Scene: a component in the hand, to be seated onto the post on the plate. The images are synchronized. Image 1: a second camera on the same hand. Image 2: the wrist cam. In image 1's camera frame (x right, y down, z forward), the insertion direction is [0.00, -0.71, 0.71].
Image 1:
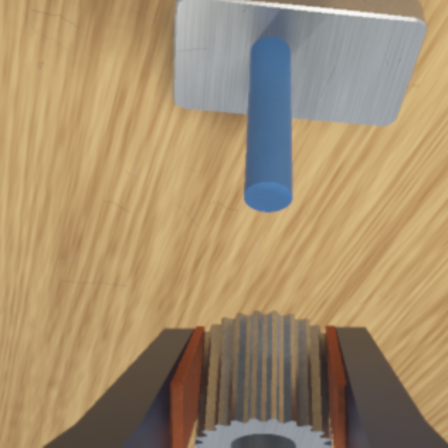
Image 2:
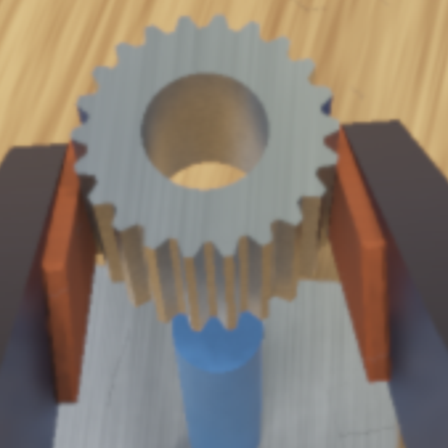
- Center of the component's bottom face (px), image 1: (265, 341)
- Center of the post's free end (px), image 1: (268, 197)
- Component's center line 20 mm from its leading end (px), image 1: (263, 433)
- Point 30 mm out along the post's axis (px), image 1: (266, 299)
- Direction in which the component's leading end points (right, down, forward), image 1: [0.00, -0.71, 0.71]
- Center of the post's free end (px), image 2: (217, 326)
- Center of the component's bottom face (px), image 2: (210, 214)
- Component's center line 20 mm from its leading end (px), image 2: (205, 139)
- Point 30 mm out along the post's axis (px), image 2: (212, 248)
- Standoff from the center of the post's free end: 40.4 mm
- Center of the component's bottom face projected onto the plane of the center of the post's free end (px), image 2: (218, 326)
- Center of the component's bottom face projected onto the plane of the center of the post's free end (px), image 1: (267, 197)
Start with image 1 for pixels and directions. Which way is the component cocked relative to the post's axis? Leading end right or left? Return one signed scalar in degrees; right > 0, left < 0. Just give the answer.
0
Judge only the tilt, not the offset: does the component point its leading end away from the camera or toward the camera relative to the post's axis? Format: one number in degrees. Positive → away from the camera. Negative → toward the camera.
0
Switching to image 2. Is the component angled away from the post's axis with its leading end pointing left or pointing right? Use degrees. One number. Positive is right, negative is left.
0
